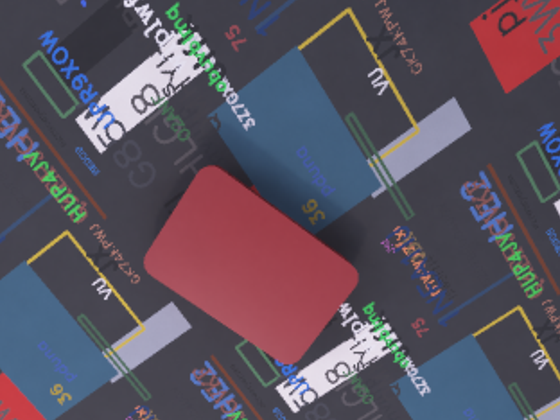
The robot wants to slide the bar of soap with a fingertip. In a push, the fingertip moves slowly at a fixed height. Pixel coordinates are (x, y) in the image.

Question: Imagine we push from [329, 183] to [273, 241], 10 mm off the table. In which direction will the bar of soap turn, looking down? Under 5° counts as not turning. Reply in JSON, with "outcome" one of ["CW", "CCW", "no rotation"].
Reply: {"outcome": "no rotation"}
